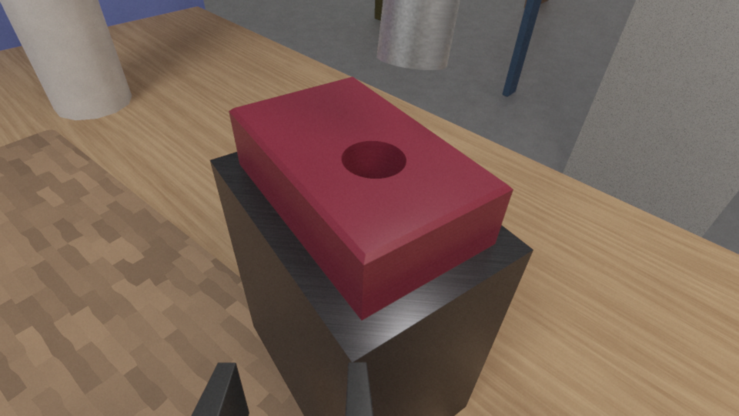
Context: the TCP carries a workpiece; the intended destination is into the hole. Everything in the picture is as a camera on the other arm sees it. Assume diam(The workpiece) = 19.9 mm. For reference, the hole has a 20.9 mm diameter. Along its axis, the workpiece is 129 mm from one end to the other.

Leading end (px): (411, 61)
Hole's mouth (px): (373, 158)
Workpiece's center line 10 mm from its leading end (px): (417, 22)
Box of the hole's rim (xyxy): [341, 140, 406, 178]
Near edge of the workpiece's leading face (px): (412, 68)
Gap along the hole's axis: 30 mm
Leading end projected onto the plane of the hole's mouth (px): (402, 151)
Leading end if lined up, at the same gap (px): (378, 66)
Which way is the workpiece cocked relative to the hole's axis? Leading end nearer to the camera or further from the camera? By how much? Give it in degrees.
Nearer, 11°
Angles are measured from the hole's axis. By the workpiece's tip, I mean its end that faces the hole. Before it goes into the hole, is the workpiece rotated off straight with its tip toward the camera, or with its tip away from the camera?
It's rotated with its tip toward the camera.
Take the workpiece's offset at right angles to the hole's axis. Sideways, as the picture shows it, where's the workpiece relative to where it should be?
Too far right
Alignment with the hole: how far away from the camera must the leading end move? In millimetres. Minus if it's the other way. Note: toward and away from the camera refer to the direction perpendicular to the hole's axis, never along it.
-5
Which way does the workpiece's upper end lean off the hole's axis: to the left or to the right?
Right
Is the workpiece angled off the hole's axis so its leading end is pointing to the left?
Yes
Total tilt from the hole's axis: 12°
